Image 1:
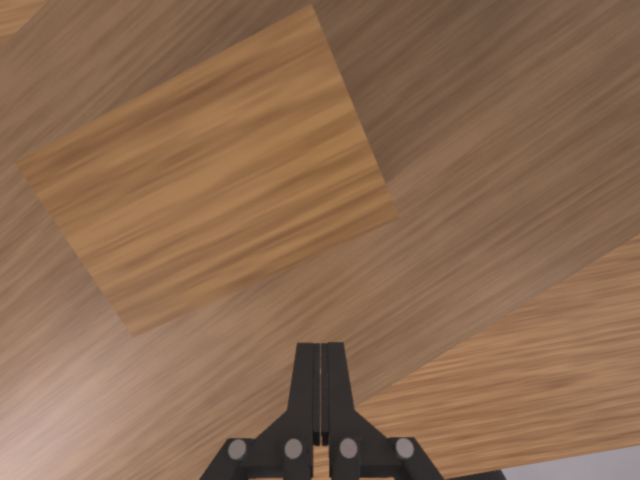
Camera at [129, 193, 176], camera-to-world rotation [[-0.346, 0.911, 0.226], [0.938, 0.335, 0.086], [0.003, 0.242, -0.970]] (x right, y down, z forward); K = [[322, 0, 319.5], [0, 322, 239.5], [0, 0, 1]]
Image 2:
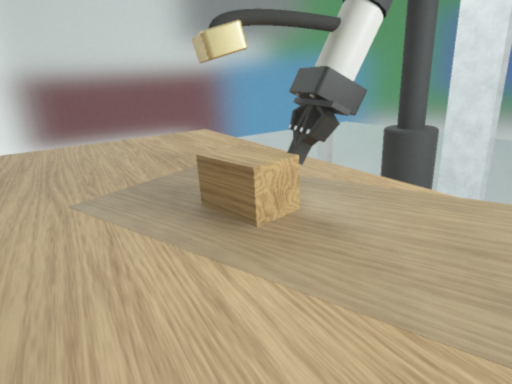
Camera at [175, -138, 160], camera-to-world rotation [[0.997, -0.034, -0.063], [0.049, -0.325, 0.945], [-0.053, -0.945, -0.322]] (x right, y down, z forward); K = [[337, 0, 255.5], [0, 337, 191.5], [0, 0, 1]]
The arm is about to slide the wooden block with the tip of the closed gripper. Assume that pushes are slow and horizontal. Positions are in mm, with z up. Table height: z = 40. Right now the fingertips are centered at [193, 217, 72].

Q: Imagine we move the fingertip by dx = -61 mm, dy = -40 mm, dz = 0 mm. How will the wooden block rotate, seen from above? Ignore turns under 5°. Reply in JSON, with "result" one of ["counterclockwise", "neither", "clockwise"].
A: {"result": "counterclockwise"}

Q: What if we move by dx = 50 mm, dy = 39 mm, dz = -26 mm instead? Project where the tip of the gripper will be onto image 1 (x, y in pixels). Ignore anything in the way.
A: [359, 432]

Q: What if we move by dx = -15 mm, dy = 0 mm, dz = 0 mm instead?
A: [335, 317]
